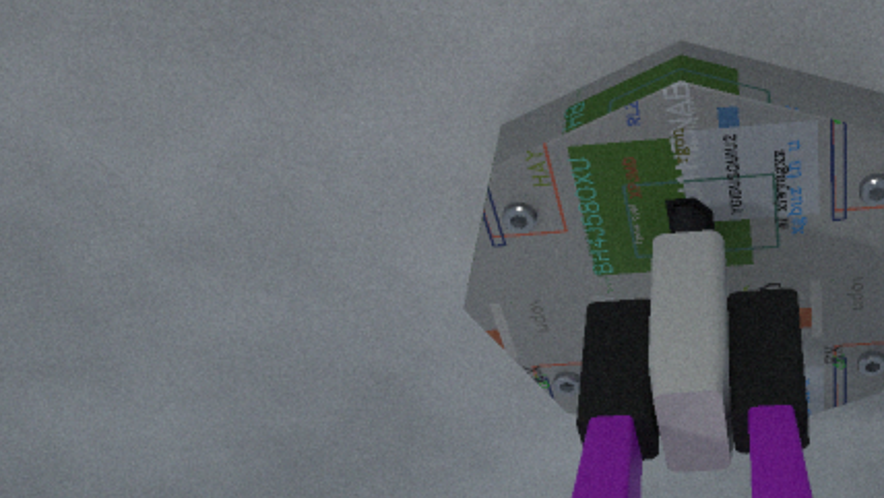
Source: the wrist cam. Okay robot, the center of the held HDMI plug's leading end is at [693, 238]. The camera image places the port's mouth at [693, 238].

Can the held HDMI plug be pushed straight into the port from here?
Yes. It's lined up and straight, so guide it straight in.
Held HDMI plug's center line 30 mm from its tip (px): [693, 384]
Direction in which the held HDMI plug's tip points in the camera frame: [0.00, -0.75, 0.66]
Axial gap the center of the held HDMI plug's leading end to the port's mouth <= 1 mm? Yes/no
Yes
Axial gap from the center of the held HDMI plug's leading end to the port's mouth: 0.2 mm
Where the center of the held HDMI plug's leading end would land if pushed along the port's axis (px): [693, 238]
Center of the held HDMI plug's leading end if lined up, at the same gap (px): [693, 238]
